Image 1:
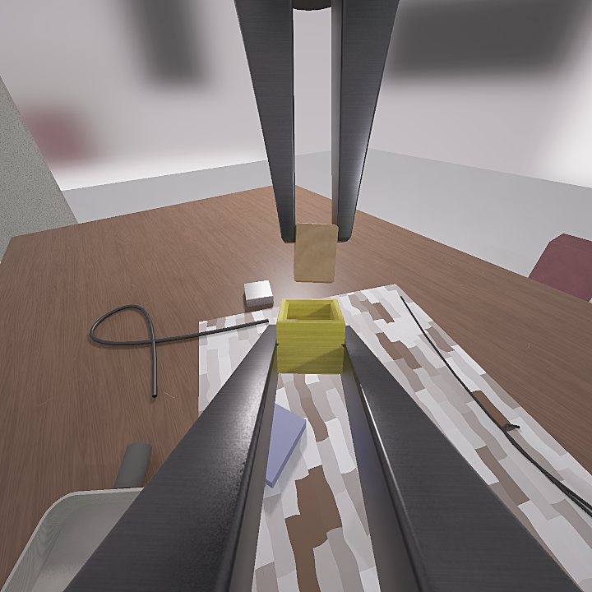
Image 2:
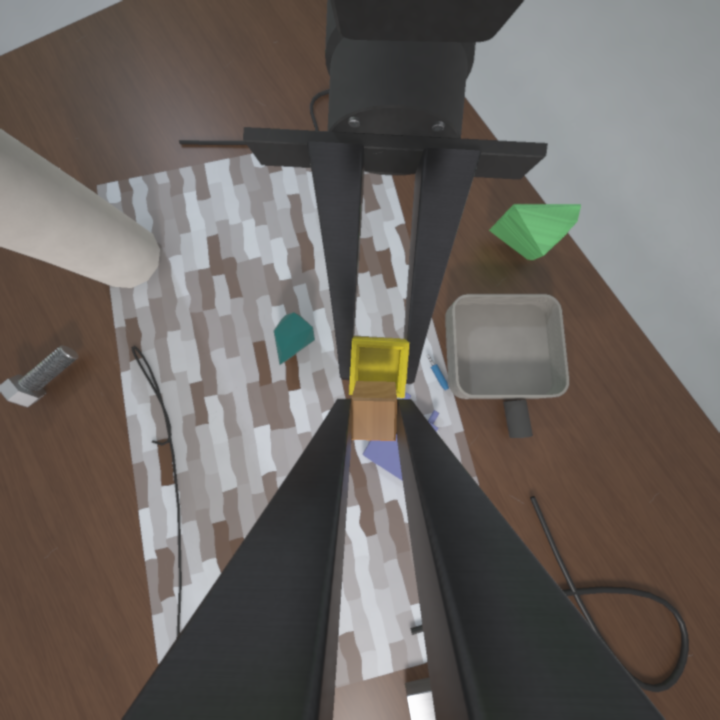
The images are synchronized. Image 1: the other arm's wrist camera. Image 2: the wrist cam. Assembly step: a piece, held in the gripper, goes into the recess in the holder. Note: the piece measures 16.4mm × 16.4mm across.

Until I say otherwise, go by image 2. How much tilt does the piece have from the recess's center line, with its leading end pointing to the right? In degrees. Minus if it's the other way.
+2
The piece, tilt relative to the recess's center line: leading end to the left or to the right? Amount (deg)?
right, 2°
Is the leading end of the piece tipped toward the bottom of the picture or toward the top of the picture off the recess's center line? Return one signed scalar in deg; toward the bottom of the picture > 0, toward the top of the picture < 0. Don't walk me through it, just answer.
-3
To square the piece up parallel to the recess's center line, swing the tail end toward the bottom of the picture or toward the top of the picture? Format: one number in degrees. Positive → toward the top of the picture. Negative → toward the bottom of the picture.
+3
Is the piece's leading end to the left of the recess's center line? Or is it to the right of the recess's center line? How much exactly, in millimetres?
left, 2 mm
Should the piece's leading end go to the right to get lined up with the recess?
yes
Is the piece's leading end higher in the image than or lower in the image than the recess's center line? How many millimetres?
lower, 11 mm
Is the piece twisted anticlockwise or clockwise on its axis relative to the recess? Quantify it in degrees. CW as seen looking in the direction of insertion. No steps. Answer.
anticlockwise, 3°
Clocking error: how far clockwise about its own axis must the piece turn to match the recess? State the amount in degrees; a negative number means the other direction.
+3
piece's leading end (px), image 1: [312, 278]
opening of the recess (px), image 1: [310, 308]
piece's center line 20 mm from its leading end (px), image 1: [315, 232]
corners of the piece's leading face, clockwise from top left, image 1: [295, 274], [326, 275], [331, 283], [296, 282]
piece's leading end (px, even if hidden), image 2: [375, 399]
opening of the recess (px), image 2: [378, 369]
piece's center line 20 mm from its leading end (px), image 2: [374, 416]
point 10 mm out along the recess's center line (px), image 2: [379, 373]
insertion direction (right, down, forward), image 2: [0.03, -0.15, 0.99]
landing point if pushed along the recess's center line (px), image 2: [374, 393]
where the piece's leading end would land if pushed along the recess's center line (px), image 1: [311, 299]
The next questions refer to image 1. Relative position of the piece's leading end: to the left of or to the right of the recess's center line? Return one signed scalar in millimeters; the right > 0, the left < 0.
+1
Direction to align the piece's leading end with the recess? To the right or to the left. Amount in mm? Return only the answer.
left, 1 mm
